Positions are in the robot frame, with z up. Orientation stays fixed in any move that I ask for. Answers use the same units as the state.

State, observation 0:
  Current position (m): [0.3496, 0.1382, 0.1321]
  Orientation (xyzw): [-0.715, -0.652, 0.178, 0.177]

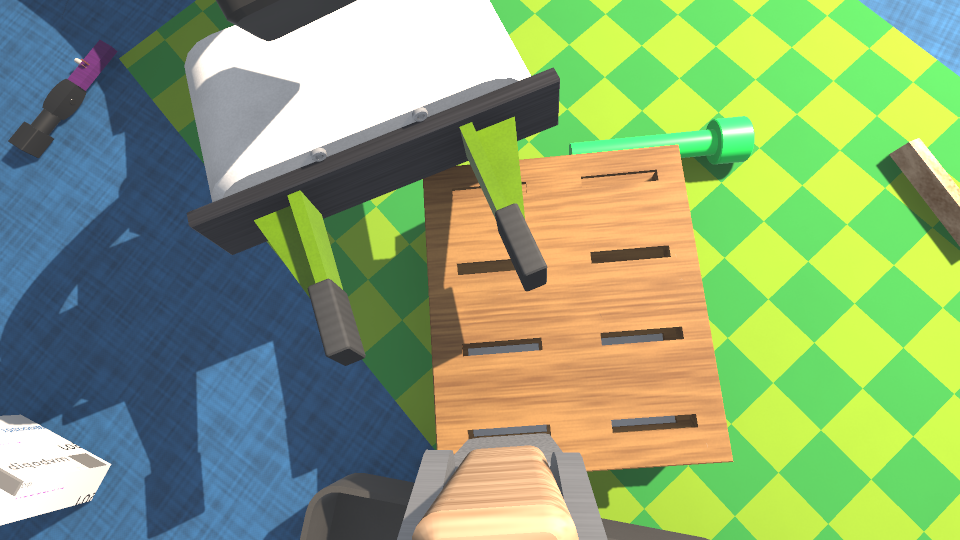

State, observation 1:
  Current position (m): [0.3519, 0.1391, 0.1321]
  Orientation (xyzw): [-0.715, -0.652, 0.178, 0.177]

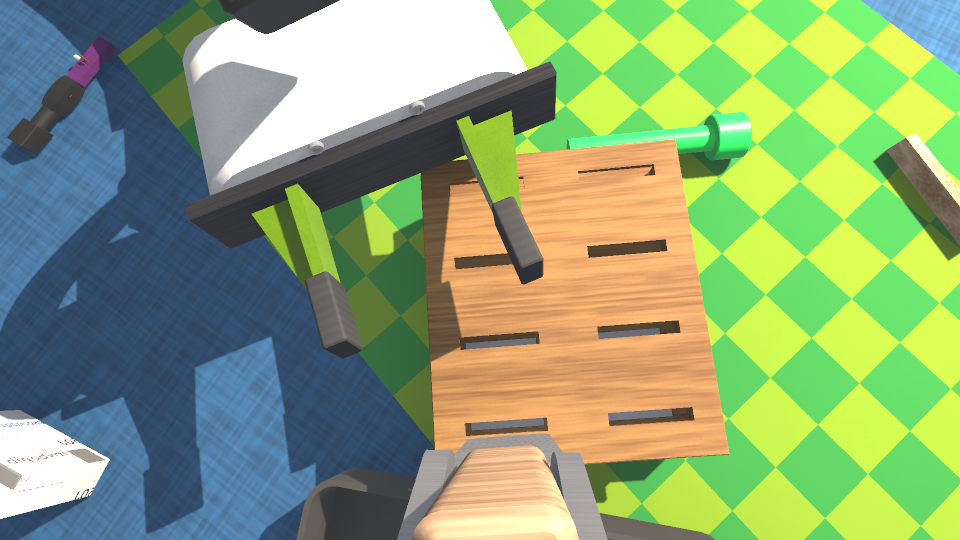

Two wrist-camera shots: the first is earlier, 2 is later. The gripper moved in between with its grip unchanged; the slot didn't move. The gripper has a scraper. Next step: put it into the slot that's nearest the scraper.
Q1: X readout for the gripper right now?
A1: 0.3519

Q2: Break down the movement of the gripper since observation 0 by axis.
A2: [0.0023, 0.0009, 0.0000]

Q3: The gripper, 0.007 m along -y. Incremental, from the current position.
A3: [0.0000, -0.0070, 0.0000]
